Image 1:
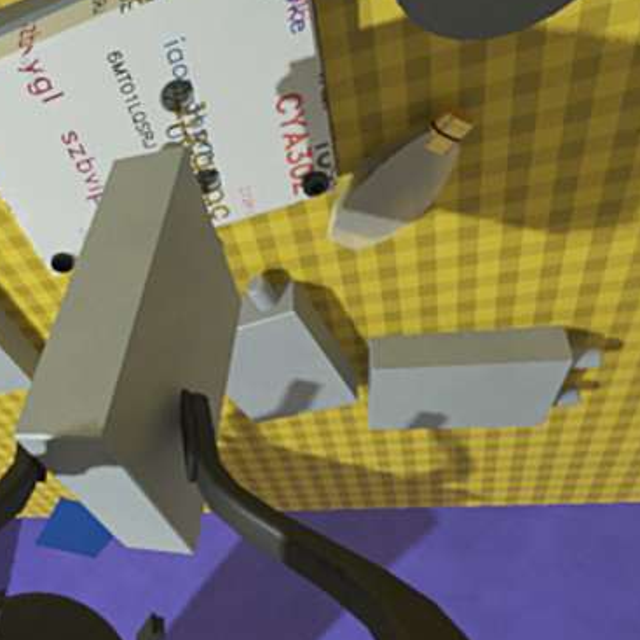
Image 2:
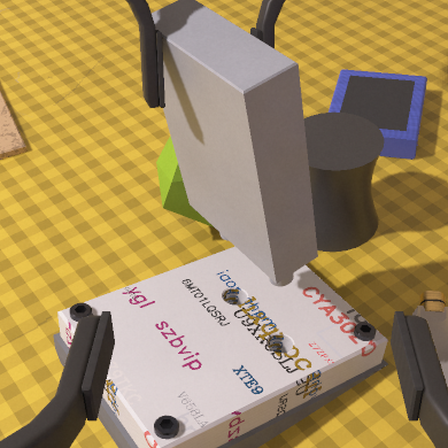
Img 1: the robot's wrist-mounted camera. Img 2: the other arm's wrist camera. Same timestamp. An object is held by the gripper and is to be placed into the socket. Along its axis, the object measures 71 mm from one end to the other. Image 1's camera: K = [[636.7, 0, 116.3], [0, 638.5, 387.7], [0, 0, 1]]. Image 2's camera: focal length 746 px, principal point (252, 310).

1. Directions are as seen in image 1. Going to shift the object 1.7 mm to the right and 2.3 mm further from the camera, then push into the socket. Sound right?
No. Tilt the object's back end 14.8° to the right, pivoting on its leading end. Then make that move, and push it straight in.
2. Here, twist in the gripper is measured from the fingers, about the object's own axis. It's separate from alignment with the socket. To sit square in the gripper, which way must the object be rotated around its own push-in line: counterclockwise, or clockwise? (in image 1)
It must be rotated clockwise, by 23.4 degrees.
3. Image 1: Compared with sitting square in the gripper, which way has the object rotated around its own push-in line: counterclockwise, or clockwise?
It has rotated counterclockwise, by 23.4 degrees.
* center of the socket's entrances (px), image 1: (193, 142)
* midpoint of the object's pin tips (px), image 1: (193, 201)
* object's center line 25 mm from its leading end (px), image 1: (170, 287)
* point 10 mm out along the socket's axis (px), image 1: (197, 167)
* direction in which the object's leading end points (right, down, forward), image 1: [0.24, -0.83, 0.50]
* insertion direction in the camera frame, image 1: [0.00, -0.81, 0.58]
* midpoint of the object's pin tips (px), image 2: (255, 255)
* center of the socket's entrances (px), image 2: (257, 318)
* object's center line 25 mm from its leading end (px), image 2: (243, 193)
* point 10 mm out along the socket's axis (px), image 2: (259, 295)
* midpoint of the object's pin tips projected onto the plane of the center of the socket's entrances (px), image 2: (249, 315)
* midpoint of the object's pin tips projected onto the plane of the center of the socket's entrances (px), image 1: (185, 135)
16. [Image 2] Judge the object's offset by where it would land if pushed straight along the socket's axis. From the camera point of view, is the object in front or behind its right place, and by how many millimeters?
Behind, 1.2 mm
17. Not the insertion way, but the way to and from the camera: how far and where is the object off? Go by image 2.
1.2 mm too far from the camera
